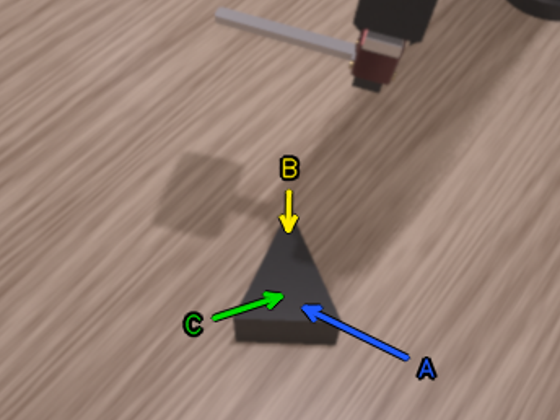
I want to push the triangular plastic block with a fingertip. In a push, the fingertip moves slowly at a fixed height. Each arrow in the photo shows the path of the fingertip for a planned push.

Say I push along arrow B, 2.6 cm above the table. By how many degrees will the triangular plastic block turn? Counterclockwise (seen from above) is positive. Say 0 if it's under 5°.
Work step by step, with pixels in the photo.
The push goes from [289, 191] to [288, 230].
In the photo, it goes mostly down.
The center of mass is at [287, 292]. Projected to the push's height, it's at [287, 286].
The push's line passes through the center of mass.
Pushing down, through the center of mass, slides it with almost no turn.
Answer: 0
